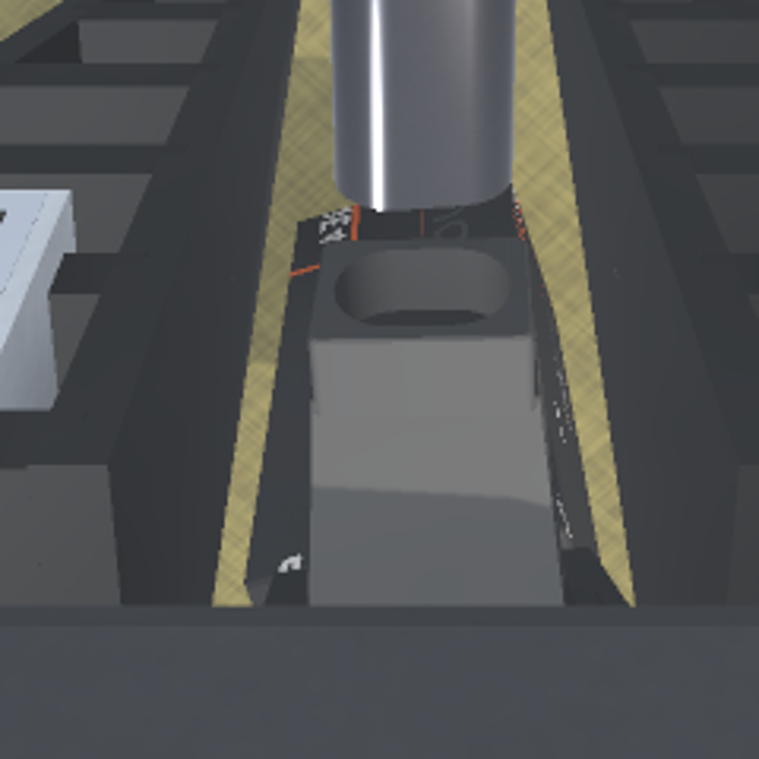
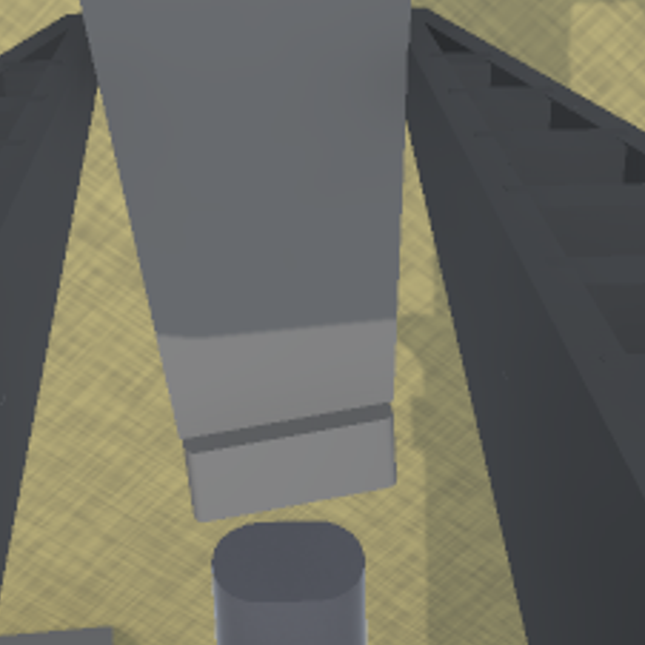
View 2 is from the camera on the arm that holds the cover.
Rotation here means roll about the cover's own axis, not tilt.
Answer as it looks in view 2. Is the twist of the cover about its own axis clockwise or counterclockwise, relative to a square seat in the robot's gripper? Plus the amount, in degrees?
8.5 deg counterclockwise
